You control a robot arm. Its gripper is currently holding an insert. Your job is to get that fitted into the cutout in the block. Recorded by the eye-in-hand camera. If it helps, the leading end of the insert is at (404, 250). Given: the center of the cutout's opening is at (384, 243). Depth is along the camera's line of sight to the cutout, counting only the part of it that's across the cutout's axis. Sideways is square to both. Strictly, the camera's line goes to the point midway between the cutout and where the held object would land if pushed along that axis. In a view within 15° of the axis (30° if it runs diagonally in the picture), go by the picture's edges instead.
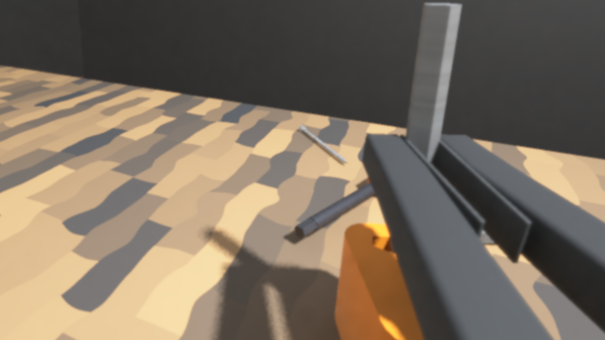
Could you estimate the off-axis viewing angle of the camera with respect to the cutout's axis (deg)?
57°
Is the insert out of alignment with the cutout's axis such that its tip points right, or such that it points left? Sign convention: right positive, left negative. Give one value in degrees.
1
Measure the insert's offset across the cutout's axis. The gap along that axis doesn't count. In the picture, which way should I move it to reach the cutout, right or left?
left
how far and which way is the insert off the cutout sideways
6.2 mm right
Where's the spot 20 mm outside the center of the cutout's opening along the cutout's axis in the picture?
(392, 192)
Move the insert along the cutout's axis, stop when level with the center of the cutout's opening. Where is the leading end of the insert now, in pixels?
(401, 270)
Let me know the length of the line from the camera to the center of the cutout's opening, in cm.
16.6 cm
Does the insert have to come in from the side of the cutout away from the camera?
No
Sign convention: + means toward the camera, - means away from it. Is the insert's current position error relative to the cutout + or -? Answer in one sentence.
The error is +.
